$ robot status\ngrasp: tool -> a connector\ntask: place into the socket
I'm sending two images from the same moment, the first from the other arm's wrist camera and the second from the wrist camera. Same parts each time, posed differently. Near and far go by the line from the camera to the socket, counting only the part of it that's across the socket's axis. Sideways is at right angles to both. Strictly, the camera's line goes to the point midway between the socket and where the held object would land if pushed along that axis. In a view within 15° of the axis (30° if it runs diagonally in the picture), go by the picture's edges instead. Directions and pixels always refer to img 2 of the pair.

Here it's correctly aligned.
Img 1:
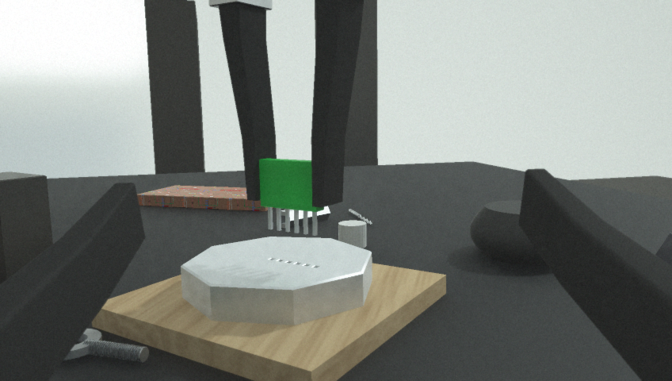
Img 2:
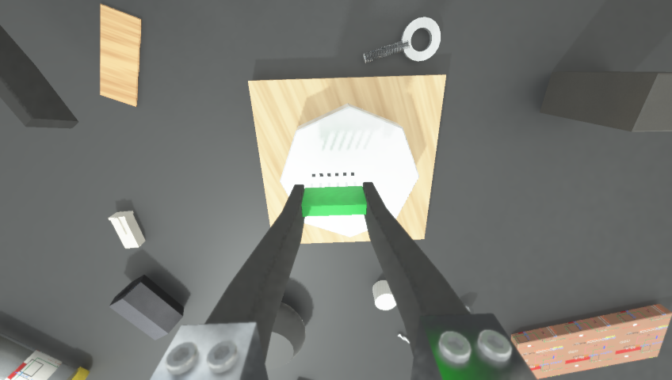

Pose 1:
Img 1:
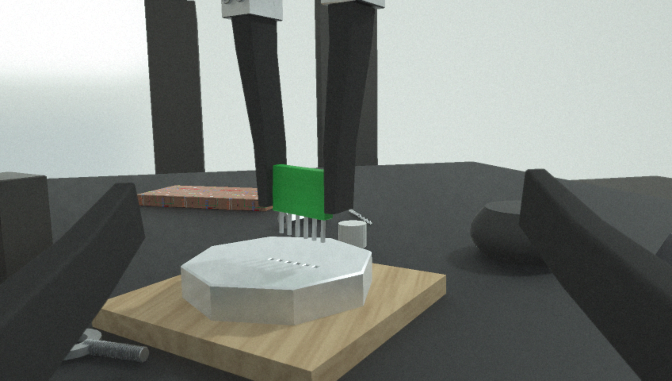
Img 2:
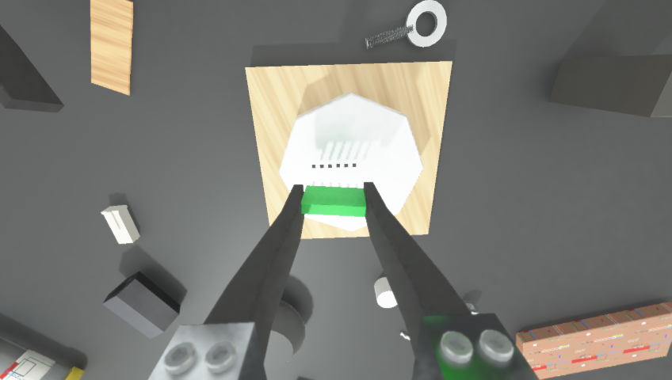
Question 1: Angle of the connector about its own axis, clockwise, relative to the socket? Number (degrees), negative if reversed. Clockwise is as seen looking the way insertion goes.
4

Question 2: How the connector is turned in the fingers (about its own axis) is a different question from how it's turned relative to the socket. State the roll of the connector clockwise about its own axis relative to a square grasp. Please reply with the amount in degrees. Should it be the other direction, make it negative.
4

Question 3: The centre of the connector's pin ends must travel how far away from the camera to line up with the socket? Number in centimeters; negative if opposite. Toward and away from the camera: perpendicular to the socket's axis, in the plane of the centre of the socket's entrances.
-0.75
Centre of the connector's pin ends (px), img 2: [335, 183]
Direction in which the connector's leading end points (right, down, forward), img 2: [0.03, -0.41, 0.91]

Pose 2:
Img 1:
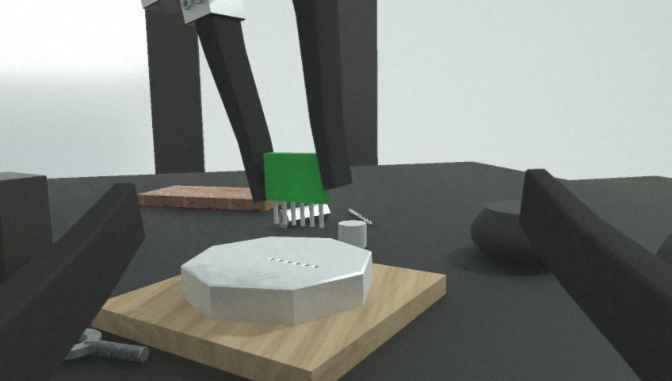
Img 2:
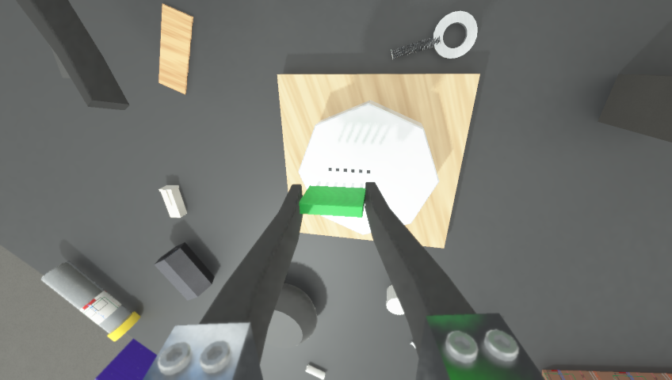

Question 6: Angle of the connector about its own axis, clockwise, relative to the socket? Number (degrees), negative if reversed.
-1

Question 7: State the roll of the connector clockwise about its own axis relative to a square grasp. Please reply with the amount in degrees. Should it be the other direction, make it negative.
0

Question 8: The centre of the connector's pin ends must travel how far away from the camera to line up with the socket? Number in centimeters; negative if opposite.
-0.23
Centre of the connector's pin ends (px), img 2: [340, 183]
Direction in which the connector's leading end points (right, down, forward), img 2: [0.17, -0.42, 0.89]

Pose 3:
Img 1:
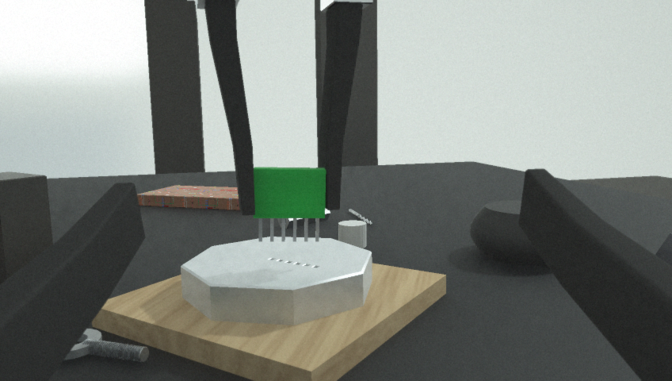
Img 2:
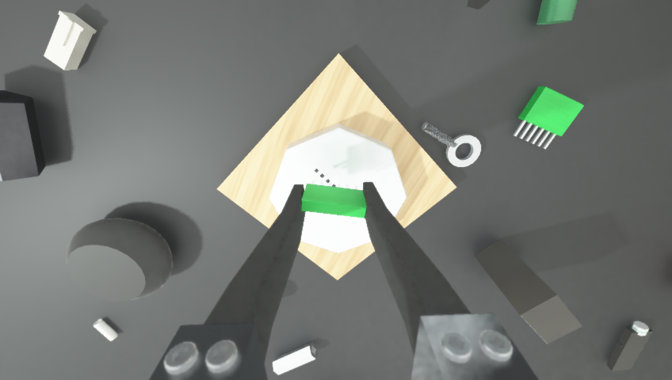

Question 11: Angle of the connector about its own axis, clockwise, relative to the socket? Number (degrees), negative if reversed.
-38

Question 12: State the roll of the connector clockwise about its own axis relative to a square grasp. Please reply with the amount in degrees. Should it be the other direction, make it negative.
9

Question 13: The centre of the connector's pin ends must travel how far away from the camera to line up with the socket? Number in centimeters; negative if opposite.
0.46
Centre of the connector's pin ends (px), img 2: [334, 184]
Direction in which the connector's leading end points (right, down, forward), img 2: [0.01, -0.39, 0.92]

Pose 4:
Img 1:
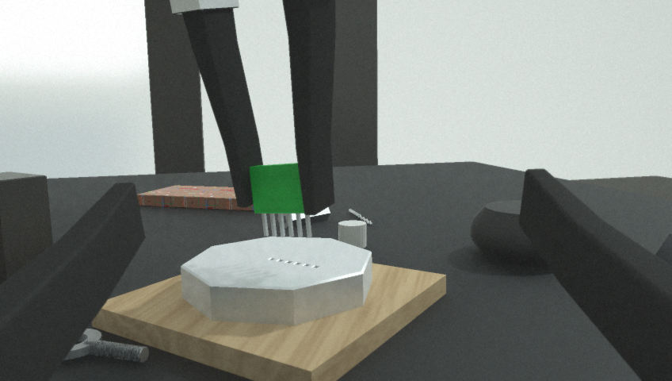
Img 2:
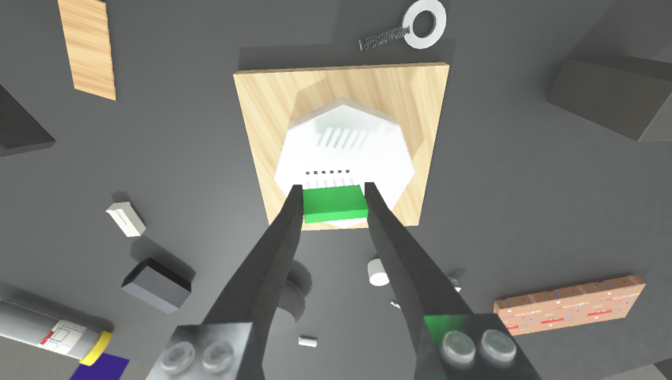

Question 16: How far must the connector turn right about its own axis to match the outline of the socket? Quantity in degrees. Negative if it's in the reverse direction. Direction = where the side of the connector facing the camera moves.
-1

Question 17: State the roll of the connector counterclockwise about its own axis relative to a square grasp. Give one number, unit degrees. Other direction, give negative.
0

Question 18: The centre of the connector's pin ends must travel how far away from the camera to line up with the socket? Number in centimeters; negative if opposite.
0.22
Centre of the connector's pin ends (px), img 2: [329, 180]
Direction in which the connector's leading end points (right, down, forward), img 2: [-0.13, -0.56, 0.82]
